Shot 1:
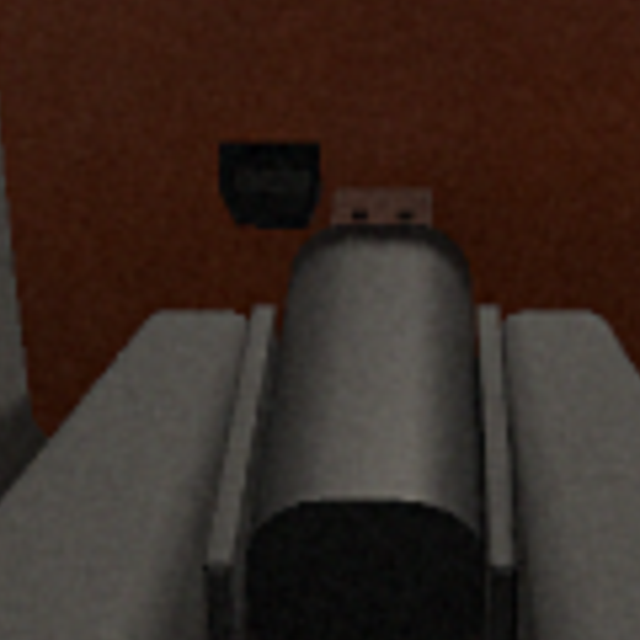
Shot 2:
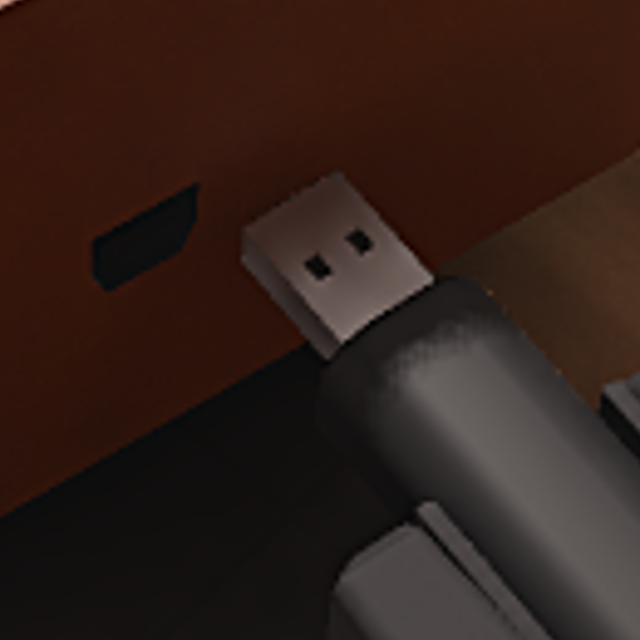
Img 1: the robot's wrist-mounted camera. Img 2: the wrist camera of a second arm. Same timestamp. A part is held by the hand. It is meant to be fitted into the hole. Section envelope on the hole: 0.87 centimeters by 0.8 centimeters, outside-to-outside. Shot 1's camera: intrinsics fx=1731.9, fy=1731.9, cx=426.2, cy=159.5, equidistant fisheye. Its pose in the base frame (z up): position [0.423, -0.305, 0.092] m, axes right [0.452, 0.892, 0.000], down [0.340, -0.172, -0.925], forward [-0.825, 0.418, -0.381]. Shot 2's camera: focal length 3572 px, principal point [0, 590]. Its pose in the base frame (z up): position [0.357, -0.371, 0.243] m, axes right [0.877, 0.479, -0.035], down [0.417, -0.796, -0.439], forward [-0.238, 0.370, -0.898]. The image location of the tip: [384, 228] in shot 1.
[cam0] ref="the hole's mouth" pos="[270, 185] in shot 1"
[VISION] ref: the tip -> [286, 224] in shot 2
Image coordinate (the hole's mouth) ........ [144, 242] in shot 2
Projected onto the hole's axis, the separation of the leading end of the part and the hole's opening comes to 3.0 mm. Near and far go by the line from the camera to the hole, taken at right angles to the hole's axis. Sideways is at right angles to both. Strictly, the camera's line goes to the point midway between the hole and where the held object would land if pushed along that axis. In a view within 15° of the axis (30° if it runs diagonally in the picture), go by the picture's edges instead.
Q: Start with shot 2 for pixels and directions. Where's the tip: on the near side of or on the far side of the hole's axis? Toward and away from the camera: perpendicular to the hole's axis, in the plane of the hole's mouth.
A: far side

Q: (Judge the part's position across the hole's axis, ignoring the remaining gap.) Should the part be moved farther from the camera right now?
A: No
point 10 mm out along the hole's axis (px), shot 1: [254, 234]
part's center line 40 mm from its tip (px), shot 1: [370, 495]
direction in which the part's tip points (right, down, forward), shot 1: [0.00, -0.38, 0.92]
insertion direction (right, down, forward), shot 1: [0.04, -0.38, 0.92]
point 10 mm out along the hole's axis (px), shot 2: [225, 348]
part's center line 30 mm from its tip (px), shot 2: [557, 539]
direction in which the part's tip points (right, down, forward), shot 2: [-0.57, -0.73, 0.38]
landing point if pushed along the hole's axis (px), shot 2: [263, 194]
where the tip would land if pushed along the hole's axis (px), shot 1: [386, 213]
